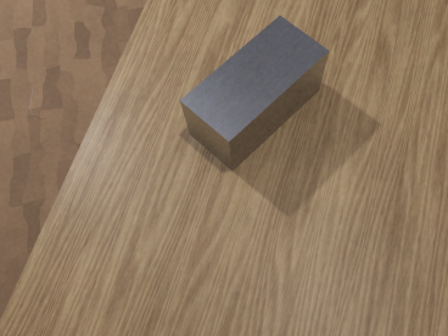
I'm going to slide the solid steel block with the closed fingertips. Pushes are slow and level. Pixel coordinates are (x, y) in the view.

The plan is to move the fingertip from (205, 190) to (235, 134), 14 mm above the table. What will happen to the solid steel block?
It slides along with almost no turn.
